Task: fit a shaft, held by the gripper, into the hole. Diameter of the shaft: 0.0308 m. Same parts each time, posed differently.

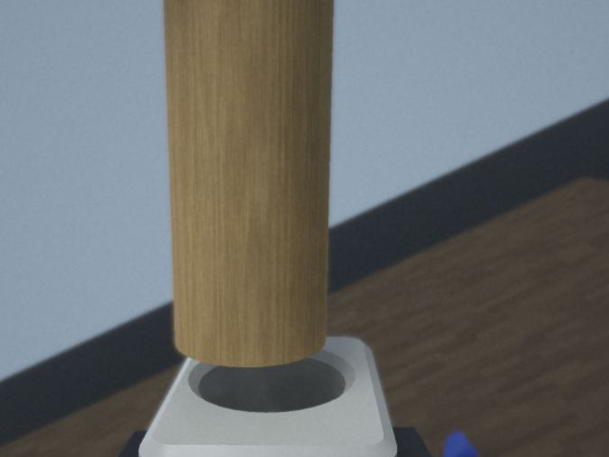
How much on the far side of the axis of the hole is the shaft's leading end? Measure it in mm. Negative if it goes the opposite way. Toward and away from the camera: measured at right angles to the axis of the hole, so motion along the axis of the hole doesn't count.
-2

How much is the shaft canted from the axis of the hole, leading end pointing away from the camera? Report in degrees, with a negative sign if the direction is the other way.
-1

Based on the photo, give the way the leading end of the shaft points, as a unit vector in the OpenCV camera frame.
[-0.01, 0.98, 0.22]

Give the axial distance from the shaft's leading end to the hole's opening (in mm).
9

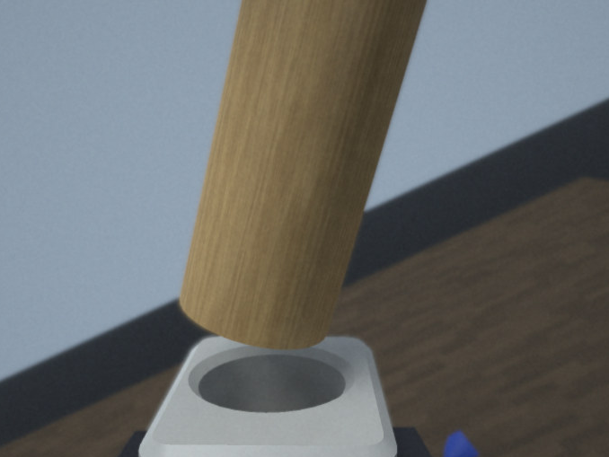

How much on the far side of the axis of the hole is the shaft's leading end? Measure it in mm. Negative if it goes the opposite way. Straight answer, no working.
-2

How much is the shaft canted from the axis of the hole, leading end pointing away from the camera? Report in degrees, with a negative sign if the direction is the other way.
6

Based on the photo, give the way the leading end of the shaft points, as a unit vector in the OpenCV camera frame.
[-0.25, 0.92, 0.31]

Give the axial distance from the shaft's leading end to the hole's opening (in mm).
14
